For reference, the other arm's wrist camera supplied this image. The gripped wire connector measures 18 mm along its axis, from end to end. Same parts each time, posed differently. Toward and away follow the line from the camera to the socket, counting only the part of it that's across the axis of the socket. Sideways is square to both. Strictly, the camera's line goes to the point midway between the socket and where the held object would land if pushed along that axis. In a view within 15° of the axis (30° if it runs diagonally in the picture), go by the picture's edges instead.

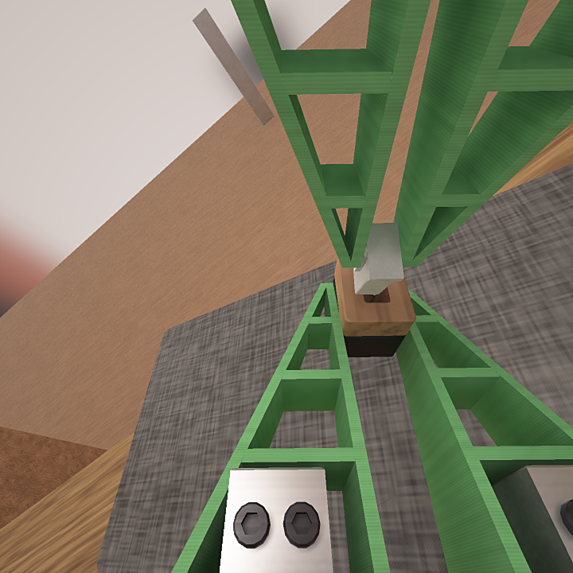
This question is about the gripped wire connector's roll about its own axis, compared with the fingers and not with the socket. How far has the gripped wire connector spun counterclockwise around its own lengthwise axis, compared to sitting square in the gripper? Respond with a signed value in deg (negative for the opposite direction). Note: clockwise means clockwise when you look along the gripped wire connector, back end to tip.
0

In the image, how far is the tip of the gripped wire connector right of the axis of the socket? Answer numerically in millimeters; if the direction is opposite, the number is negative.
-3.0

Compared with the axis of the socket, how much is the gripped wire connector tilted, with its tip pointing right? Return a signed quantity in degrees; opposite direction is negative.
-8

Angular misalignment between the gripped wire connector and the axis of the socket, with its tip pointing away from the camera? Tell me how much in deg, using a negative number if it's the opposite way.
20
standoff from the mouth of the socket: 4.4 mm

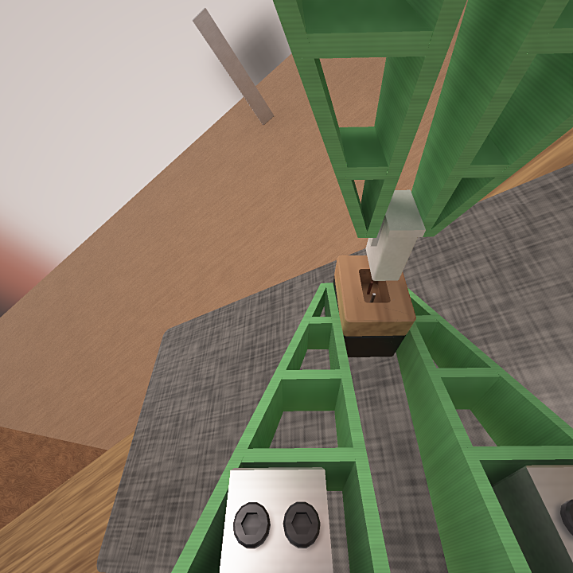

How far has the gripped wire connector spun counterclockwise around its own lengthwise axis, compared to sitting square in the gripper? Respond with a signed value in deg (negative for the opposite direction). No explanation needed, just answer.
0

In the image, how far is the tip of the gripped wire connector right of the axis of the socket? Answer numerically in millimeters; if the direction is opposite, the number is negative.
0.0

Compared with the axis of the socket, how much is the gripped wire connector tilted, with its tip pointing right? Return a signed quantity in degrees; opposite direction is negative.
0

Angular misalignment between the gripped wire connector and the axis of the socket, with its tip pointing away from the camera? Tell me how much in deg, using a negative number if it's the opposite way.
0

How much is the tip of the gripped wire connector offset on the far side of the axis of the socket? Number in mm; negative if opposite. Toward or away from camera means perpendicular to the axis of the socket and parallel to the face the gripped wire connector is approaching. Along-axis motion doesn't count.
0.0
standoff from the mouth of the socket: 9.2 mm

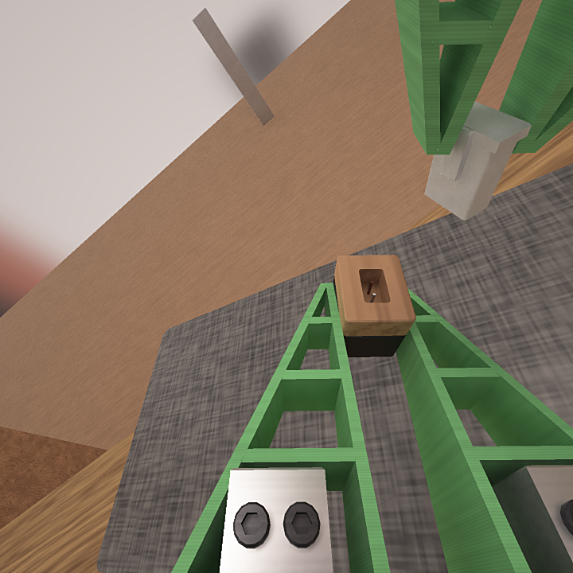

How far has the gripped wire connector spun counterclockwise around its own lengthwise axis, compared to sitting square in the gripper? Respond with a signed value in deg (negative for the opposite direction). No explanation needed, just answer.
30

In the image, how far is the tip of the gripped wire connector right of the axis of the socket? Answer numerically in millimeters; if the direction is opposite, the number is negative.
9.4

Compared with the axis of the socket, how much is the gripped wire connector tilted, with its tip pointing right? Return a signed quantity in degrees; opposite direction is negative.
7

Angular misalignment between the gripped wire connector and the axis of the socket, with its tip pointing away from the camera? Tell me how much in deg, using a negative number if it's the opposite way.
5

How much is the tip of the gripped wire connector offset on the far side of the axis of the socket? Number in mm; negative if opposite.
8.1
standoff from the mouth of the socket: 27.0 mm

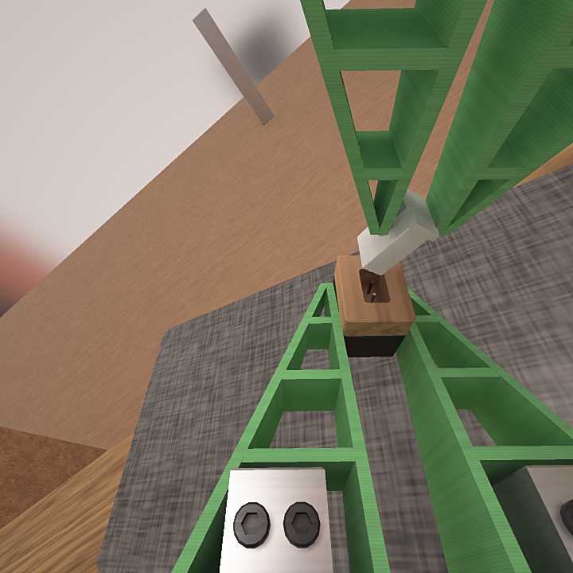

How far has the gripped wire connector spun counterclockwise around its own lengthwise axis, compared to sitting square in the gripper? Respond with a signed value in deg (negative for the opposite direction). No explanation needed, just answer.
0

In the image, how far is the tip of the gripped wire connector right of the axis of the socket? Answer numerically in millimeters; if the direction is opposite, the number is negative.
-3.7

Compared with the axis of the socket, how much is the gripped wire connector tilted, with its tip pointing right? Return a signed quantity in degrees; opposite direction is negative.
-28

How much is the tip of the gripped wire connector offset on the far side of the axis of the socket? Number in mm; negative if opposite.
2.3
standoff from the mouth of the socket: 8.3 mm

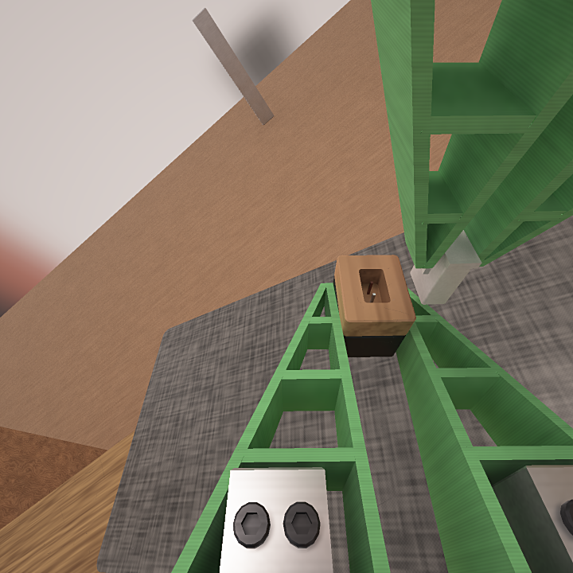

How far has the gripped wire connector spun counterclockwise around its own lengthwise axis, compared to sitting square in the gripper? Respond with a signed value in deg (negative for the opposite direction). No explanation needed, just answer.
0

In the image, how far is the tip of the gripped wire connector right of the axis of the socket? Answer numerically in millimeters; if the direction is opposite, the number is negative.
13.0

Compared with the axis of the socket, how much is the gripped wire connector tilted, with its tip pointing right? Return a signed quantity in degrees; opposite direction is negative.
-1
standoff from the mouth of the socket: 0.2 mm

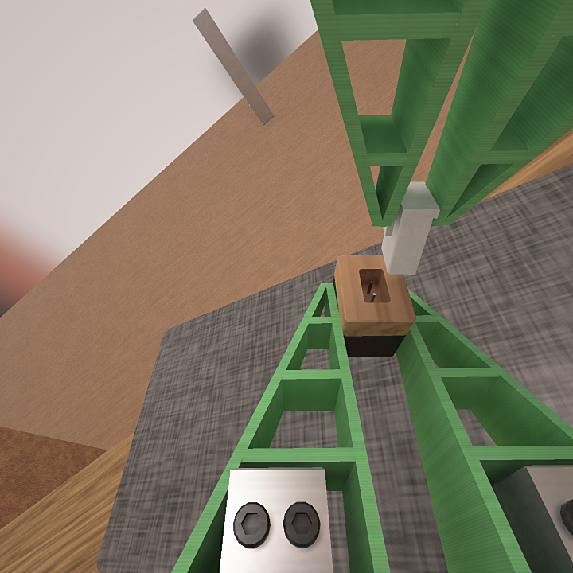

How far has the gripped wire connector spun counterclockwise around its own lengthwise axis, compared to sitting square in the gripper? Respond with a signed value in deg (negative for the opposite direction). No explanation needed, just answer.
-5

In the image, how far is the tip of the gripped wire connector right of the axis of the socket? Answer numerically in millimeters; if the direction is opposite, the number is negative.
3.4

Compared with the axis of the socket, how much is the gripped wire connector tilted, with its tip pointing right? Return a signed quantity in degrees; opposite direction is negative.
6

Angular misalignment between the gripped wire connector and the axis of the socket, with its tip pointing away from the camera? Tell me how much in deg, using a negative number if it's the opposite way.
-10
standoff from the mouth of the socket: 10.7 mm

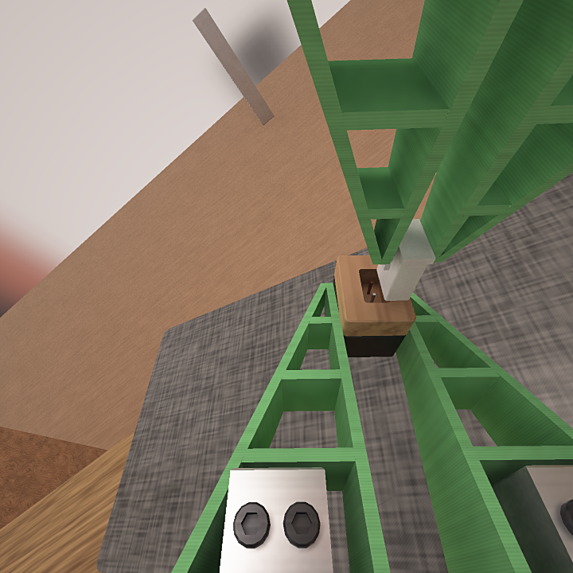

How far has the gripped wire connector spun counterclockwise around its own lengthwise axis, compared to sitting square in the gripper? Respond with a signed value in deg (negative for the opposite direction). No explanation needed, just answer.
0

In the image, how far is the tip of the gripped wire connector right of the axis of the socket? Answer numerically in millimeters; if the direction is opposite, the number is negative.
4.4

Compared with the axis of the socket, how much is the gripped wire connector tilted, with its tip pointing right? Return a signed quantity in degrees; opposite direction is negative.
0

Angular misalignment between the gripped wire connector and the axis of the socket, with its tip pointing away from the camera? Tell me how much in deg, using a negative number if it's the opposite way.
0
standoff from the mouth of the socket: 1.0 mm

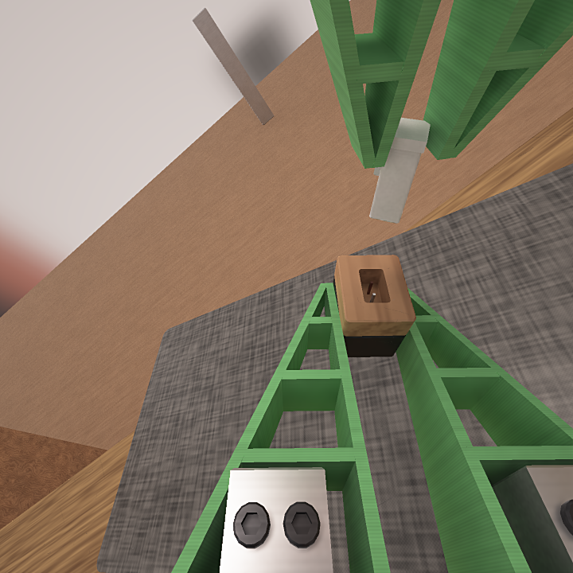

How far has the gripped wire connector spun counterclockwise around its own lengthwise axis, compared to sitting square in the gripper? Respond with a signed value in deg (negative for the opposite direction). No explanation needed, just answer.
-31

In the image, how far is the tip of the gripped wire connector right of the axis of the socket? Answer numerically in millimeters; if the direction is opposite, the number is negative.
-2.8

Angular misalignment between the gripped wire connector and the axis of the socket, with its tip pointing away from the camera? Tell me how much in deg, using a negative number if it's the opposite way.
-10

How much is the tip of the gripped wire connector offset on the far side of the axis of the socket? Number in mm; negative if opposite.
5.0
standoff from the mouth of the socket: 22.3 mm
